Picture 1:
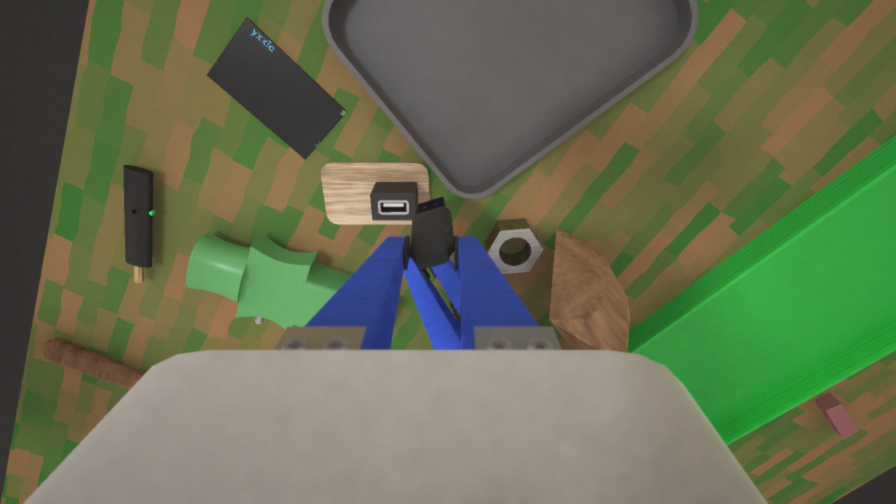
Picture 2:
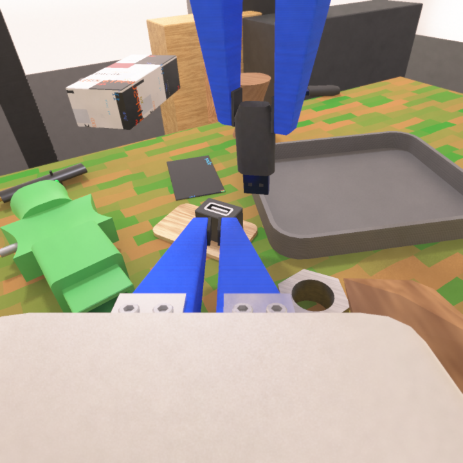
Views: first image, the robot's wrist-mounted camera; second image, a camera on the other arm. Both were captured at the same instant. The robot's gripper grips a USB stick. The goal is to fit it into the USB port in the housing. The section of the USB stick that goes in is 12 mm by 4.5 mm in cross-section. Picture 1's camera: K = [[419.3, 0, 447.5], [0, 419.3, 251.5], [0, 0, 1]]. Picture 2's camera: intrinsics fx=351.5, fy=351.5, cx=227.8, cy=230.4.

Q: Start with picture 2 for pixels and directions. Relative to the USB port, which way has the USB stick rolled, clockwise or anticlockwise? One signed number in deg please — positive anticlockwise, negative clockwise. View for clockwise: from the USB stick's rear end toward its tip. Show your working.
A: Across its tip, its midline runs from (244, 190) to (269, 192)
Matched to the USB port, that would run from (245, 188) to (267, 194)
So it's rolled about 18° anticlockwise
Answer: +18
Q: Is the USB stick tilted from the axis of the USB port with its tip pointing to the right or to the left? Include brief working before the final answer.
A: Tip at (256, 191)
30 mm back along its center line: (255, 135)
If it were straight, that would be at (257, 132)
The difference has a component of 2.1 px to the left
At about 2.34 px/mm, that's 2.1 / 2.34 = 0.9 mm
Its rear end leans asin(0.9 / 30) = 2° that way, so its tip points to the right
Answer: Right
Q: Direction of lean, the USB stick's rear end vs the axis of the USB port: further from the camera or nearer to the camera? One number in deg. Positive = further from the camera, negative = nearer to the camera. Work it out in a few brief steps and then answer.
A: If it were straight, the USB stick would be seen about 58° from end-on
It's seen about 52° from end-on
Its rear end leans 58 - 52 = 6° nearer to the camera, so its tip points further from the camera
Answer: -6
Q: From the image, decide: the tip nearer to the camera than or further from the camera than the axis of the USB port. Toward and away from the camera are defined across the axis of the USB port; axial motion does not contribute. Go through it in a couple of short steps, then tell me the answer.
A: Picture 2: tip at (256, 191), USB port at (218, 208)
Picture 1: tip at (431, 204), USB port at (393, 207)
Let g be the gap along the axis, d the offset away from picture 2's camera, and s the offset to the right in picture 2
s ≈ 19.3 mm
In picture 2 it looks 7.0 mm out along the axis: 0.82 g + 0.57 d - 0.04 s = 7.0
In picture 1 it looks -6.0 mm out along the axis: 0.39 g - 0.61 d - 0.69 s = -6.0
Solving: g = 12.3 mm, d = -4.1 mm
Answer: Nearer
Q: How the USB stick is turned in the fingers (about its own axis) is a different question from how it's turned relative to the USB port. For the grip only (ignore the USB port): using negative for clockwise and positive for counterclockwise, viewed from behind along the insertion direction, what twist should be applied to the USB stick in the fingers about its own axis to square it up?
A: -18°
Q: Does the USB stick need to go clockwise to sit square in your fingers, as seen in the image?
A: Yes
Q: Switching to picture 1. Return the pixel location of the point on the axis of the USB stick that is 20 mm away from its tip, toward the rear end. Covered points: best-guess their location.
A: (431, 227)
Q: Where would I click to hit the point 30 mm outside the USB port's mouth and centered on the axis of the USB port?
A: (386, 234)
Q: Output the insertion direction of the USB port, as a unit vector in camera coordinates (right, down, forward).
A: [-0.01, -0.47, 0.88]
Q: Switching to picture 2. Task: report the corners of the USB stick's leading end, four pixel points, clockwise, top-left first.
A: (245, 187), (269, 189), (268, 195), (243, 193)
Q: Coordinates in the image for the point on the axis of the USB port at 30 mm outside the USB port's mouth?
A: (214, 156)
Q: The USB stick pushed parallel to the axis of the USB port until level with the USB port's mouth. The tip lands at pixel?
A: (256, 212)
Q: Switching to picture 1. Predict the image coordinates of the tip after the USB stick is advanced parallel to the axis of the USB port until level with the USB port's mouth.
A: (432, 194)
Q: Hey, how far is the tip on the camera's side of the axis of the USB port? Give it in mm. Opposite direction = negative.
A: +9.9
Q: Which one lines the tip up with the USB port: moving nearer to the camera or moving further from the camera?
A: Further
